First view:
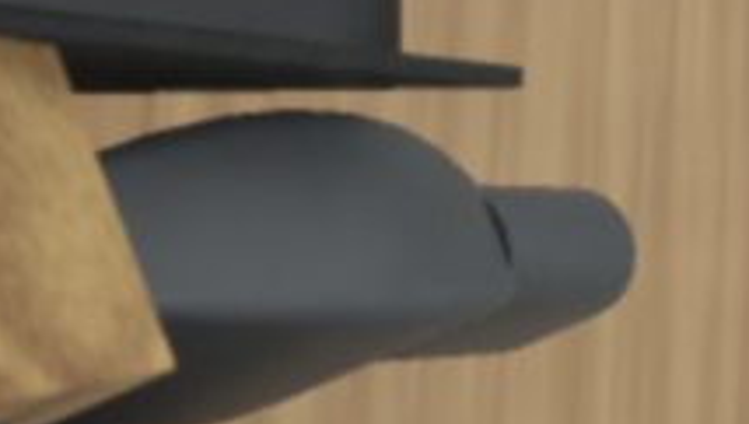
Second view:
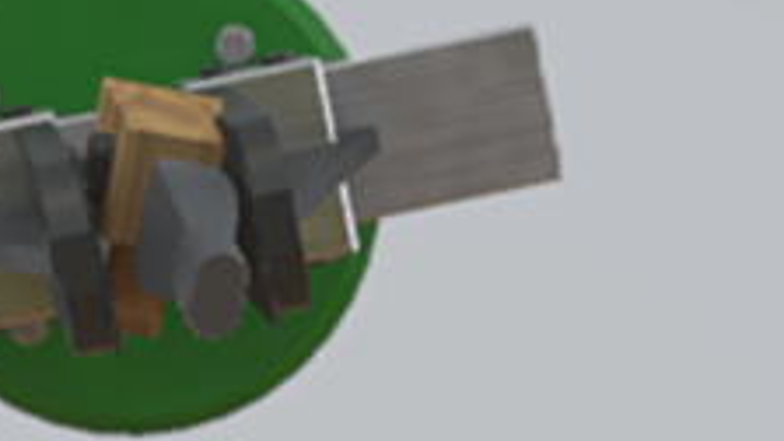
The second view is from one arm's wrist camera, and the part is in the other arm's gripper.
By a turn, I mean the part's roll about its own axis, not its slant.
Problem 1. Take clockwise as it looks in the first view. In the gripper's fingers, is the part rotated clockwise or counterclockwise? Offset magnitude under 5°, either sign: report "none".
counterclockwise

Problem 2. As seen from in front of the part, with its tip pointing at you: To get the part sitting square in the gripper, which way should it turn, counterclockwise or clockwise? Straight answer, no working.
counterclockwise

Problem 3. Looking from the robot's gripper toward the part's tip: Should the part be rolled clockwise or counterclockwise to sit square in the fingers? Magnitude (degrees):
clockwise, 23°
